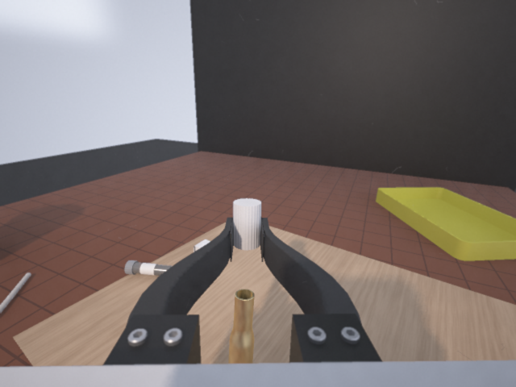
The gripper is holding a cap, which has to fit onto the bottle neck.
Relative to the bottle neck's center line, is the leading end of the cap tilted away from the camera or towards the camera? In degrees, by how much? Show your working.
If it were straight, the cap would be seen about 66° from end-on
It's seen about 65° from end-on
Its back end leans 66 - 65 = 1° towards the camera, so its leading end points away from the camera
=> 1 deg away
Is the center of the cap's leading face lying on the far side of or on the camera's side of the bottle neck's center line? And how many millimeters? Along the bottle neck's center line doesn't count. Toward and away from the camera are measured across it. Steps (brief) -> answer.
Leading end at [246, 244], bottle neck at [244, 294]
Gap along the axis ≈ 21.7 mm
Pushed straight on, it lands at [244, 278]
Its miss has a component of 15.7 px away from the camera
Scale that way ≈ 1.0 px/mm
Offset = 15.7 / 1.0 = 15.7 mm
=> 15.7 mm to the far side
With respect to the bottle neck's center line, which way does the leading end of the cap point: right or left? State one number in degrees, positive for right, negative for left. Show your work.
Leading end at [246, 244]
20 mm back along its center line: [247, 210]
If it were straight, that would be at [248, 210]
The difference has a component of 1.6 px left
At about 1.8 px/mm, that's 1.6 / 1.8 = 0.9 mm
Its back end leans asin(0.9 / 20) = 3° that way, so its leading end points right
=> +3
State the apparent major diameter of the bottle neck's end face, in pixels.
19
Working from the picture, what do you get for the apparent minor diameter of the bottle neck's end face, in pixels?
11
